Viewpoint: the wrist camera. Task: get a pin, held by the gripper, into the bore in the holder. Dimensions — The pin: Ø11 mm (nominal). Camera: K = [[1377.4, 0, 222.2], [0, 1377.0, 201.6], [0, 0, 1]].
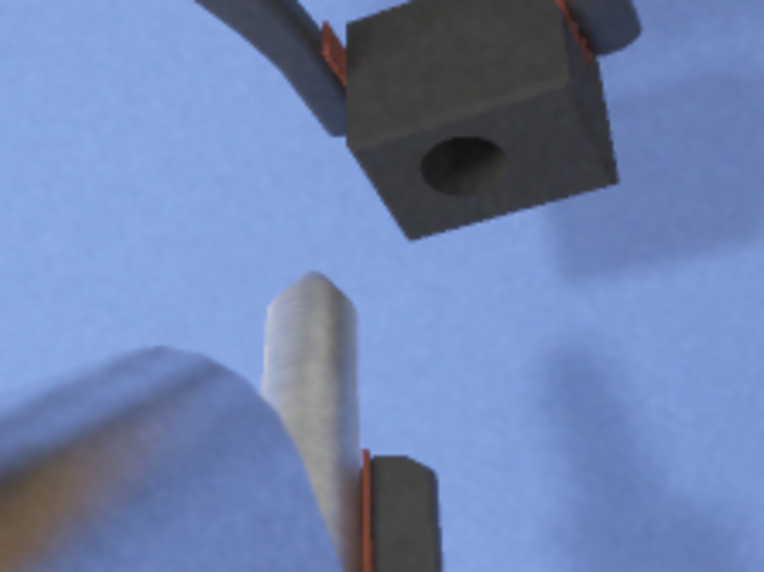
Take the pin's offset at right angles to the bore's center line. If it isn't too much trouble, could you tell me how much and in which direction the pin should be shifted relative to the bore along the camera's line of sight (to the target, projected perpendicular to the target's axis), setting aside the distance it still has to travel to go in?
3.7 mm toward the camera
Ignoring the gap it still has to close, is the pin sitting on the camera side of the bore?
No
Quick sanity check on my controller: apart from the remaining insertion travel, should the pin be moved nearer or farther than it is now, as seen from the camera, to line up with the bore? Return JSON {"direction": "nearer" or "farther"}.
{"direction": "nearer"}
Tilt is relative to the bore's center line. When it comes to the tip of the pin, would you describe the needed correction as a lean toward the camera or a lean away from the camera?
Toward
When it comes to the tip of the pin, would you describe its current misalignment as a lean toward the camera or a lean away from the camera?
Away
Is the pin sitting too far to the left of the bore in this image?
Yes
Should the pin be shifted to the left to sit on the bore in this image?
No
